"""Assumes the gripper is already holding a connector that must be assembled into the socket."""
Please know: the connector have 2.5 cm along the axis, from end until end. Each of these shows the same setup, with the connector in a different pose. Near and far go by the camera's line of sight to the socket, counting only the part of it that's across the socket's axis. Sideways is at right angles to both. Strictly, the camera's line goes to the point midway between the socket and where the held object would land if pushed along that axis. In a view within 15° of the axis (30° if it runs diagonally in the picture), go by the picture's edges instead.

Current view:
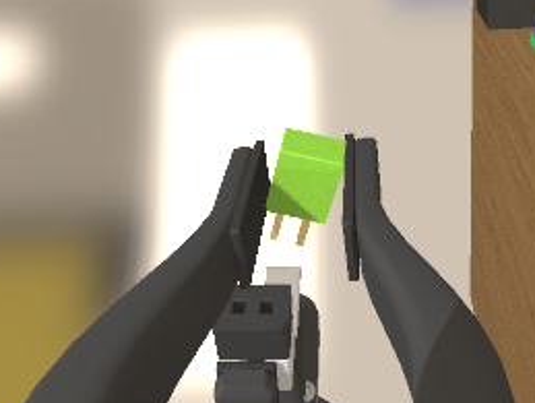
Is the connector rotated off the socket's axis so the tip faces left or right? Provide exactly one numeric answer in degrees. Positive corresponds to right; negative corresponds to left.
-12.8

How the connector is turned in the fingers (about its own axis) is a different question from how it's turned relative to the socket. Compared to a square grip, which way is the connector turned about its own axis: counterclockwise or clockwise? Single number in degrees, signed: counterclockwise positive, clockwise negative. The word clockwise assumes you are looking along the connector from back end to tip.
-4.2

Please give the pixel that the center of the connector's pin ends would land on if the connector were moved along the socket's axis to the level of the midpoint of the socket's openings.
x=288, y=262

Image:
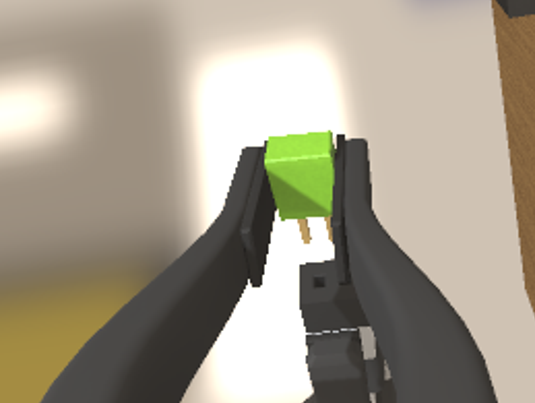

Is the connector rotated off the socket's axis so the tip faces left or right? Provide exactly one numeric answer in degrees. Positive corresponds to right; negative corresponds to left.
1.4

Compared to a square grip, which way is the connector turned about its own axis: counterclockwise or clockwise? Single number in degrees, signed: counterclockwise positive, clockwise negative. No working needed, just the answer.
0.0

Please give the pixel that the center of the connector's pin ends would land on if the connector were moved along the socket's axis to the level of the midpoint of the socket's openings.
x=326, y=271

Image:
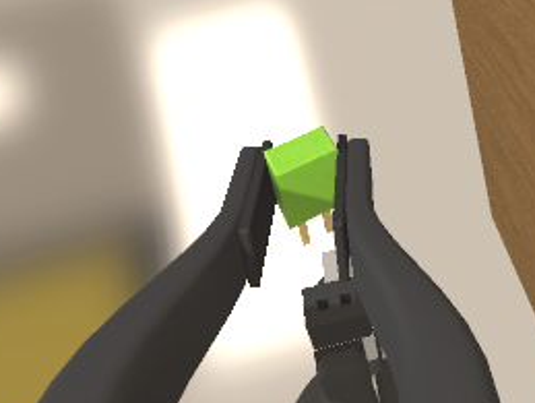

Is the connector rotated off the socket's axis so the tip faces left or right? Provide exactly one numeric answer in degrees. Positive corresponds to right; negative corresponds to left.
-2.2

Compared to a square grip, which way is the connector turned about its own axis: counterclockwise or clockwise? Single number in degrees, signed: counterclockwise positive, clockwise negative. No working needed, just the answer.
26.1

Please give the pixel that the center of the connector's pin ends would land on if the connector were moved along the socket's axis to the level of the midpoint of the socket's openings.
x=333, y=291

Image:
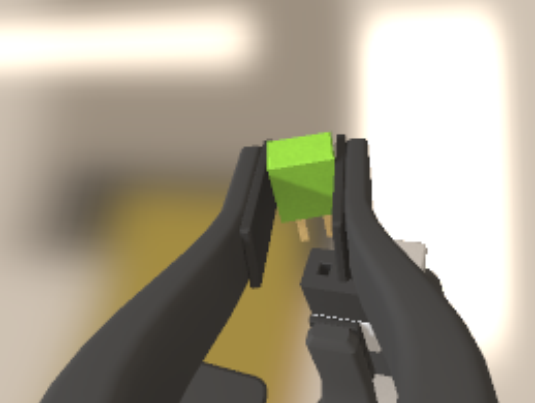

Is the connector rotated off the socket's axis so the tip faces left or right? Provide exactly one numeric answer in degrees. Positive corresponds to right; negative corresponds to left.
-4.2

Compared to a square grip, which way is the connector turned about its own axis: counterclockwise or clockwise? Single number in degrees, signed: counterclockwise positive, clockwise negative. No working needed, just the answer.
6.5

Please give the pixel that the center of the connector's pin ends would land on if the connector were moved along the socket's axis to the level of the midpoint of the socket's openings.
x=329, y=269

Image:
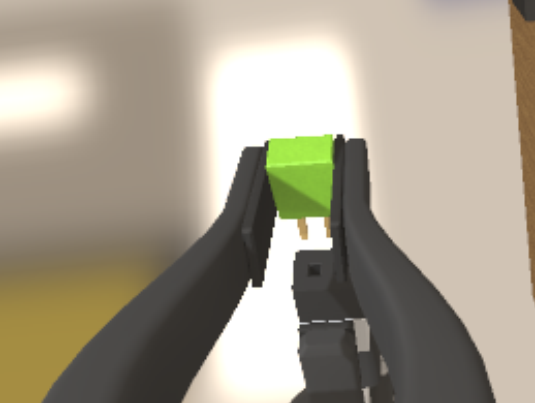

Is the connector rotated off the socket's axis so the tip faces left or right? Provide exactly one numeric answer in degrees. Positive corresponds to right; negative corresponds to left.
1.2

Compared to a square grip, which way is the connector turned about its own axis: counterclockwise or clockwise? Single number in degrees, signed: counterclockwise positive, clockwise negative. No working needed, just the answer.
0.0

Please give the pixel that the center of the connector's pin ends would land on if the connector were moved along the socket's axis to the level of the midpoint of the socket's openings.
x=321, y=253

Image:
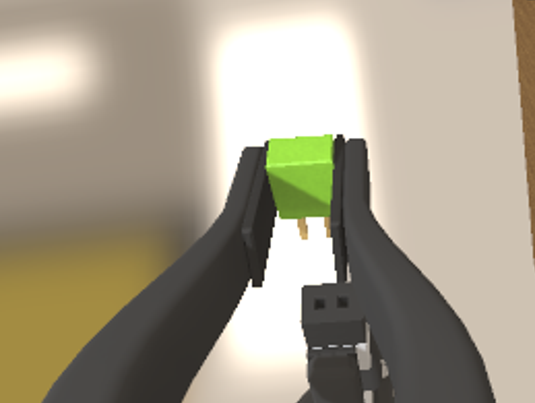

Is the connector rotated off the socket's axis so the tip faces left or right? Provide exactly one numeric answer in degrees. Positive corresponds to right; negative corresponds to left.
0.0

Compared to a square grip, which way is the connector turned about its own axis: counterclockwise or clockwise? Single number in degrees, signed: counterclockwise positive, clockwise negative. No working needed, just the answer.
0.0

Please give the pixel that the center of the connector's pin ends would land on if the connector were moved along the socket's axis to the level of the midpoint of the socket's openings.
x=331, y=301
